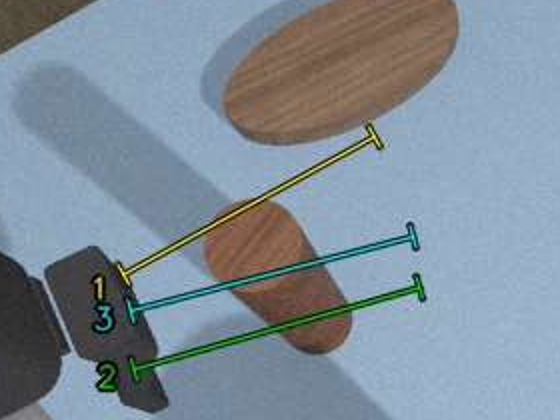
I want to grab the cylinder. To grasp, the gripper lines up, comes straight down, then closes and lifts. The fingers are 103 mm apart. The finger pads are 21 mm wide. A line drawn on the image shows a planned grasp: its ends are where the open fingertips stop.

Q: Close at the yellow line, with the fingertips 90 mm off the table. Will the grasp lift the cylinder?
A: No
